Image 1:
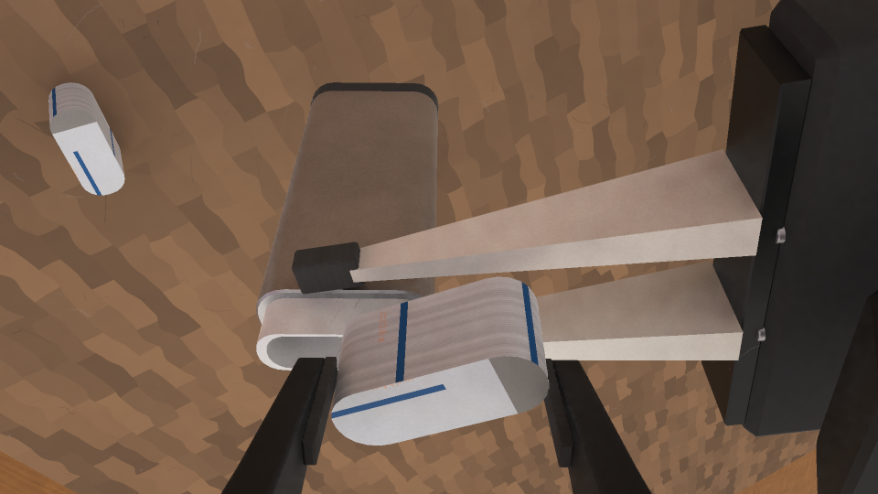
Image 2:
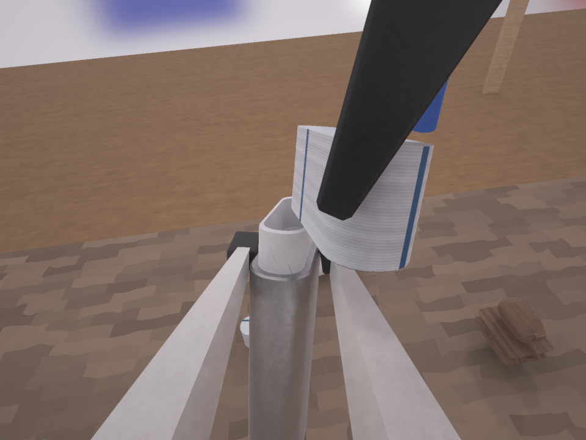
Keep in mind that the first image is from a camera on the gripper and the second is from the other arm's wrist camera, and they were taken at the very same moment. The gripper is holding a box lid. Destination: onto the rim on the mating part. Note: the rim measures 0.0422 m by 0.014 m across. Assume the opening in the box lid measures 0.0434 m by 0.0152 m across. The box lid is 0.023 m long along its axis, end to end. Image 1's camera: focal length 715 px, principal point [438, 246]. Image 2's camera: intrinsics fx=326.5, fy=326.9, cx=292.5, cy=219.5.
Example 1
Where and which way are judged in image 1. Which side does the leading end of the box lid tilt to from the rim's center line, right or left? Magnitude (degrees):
0°
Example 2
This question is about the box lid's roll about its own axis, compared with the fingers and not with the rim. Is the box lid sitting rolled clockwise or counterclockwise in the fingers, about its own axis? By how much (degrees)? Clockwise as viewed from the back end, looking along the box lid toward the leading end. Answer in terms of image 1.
22° counterclockwise
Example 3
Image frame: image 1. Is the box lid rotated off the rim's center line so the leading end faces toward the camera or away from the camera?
Away
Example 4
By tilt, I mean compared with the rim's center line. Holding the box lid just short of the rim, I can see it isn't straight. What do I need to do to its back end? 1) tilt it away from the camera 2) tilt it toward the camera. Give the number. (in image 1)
1
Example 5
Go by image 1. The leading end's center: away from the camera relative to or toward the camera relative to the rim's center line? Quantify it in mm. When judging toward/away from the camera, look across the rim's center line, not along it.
18.8 mm toward
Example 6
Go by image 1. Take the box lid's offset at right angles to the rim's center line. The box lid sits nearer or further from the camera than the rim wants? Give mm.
Nearer, 18.8 mm.
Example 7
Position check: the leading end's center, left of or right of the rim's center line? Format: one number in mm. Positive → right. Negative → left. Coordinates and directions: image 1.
23.0
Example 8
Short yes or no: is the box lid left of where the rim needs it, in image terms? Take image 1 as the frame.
No
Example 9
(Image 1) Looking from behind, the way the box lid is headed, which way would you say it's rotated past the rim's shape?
Counterclockwise.
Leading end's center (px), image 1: [438, 322]
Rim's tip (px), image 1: [340, 353]
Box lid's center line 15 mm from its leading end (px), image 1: [438, 372]
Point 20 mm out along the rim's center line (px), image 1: [330, 419]
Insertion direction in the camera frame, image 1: [0.01, -0.66, 0.75]
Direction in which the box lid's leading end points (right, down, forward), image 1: [0.01, -0.64, 0.77]
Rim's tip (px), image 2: [292, 211]
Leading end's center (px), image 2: [339, 228]
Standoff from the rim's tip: 4.7 mm
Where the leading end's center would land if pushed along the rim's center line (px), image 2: [337, 245]
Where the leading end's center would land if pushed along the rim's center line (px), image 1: [438, 308]
